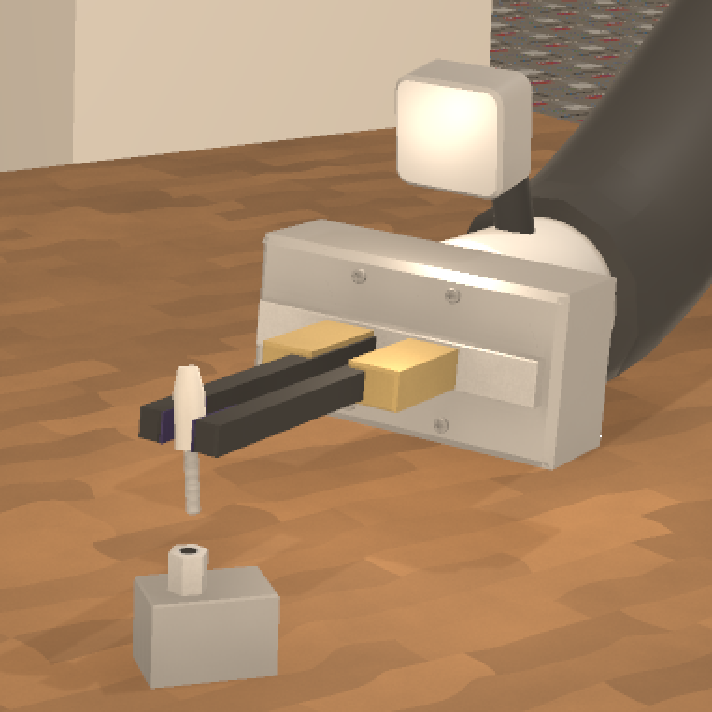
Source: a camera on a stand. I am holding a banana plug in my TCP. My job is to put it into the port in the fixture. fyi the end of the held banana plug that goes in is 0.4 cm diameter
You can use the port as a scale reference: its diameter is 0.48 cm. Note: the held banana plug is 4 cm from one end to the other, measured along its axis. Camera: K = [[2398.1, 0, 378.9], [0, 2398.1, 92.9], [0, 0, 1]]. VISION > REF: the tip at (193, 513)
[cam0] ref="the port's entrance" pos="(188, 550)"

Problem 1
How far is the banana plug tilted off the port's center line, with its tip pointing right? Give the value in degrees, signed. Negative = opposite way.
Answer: 4
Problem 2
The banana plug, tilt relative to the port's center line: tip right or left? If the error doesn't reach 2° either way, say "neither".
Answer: Right
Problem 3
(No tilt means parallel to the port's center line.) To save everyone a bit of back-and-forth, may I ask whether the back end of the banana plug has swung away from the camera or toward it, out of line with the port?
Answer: Away
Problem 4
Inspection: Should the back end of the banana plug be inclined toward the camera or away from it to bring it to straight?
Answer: The back end should be inclined 11° toward the camera.
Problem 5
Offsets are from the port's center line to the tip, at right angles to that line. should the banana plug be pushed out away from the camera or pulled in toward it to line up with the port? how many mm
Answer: pulled in toward the camera, 5.8 mm
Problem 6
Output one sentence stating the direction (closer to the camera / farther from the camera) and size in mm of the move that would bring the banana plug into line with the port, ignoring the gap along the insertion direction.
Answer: Move it 5.8 mm closer to the camera.
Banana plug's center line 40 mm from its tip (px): (187, 368)
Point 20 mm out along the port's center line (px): (190, 481)
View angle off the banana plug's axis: 81°
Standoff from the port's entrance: 8.5 mm
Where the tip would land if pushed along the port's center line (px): (192, 543)
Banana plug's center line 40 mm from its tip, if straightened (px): (197, 374)
